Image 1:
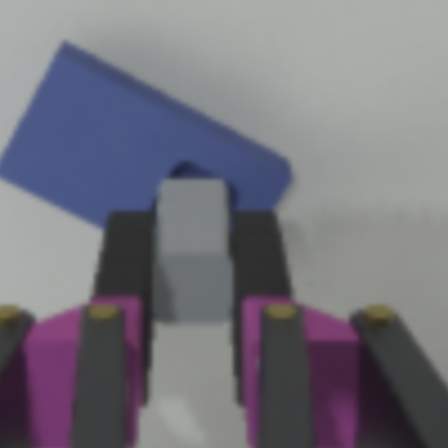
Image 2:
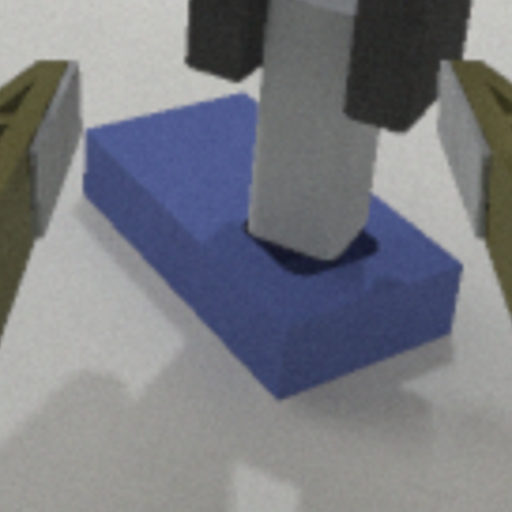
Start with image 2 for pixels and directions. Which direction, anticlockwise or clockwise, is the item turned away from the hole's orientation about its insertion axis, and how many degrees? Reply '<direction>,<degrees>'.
anticlockwise,29
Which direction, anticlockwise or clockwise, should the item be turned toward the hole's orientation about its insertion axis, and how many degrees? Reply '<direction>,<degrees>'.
clockwise,29
